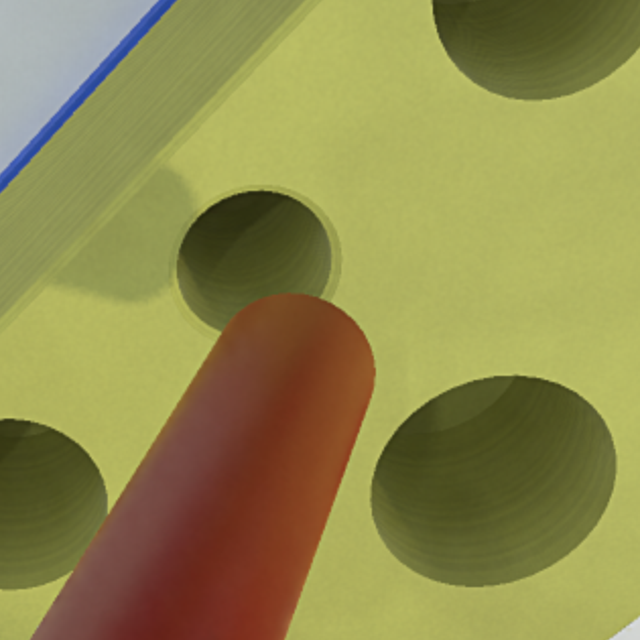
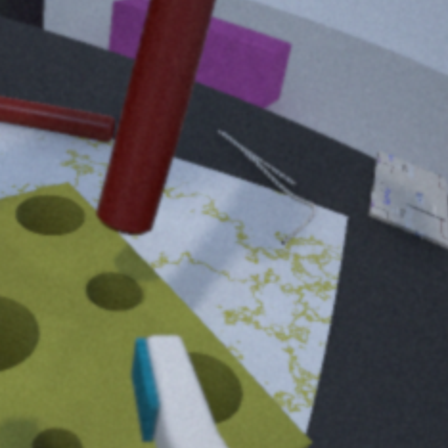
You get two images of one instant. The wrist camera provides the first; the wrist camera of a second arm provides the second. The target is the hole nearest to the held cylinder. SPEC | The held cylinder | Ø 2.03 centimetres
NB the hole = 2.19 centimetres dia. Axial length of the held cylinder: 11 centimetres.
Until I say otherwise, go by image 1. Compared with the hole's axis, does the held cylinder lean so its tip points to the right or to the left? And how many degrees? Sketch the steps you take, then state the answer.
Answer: Tip at (295, 366)
50 mm back along its center line: (209, 543)
If it were straight, that would be at (362, 585)
The difference has a component of 133.6 px to the left
At about 10.17 px/mm, that's 133.6 / 10.17 = 13.1 mm
Its back end leans asin(13.1 / 50) = 15° that way, so its tip points to the right
Answer: 15° right
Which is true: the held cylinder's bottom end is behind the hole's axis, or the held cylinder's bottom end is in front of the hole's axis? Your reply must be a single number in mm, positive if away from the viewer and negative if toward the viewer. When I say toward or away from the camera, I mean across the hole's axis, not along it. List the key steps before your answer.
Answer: Image 1: tip at (295, 366), hole at (254, 268)
Image 2: tip at (122, 225), hole at (114, 288)
Let g be the gap along the axis, d the offset away from image 1's camera, and s the offset to the right in image 1
s ≈ 1.5 mm
In image 1 it looks 13.0 mm out along the axis: 0.4 g + 0.92 d - 0.01 s = 13.0
In image 2 it looks 21.7 mm out along the axis: 0.75 g - 0.12 d - 0.65 s = 21.7
Solving: g = 30.4 mm, d = 0.9 mm
Answer: 0.9
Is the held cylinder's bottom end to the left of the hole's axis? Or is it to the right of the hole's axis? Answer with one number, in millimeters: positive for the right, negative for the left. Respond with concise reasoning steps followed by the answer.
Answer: Tip at (295, 366), hole at (254, 268)
Gap along the axis ≈ 30.5 mm
Pushed straight in, it lands at (267, 271)
Its miss has a component of 10.9 px to the right
Scale that way ≈ 7.22 px/mm
Offset = 10.9 / 7.22 = 1.5 mm
Answer: 1.5
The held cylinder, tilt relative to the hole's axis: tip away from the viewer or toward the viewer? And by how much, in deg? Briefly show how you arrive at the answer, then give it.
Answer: Tip at (295, 366)
50 mm back along its center line: (209, 543)
If it were straight, that would be at (362, 585)
The difference has a component of 69.4 px toward the viewer
At about 8.39 px/mm, that's 69.4 / 8.39 = 8.3 mm
Its back end leans asin(8.3 / 50) = 10° that way, so its tip points away from the viewer
Answer: 10° away
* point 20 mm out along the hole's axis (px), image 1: (271, 328)
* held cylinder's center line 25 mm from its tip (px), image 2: (142, 156)
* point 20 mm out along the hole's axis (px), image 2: (121, 247)
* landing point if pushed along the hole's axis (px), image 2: (112, 291)
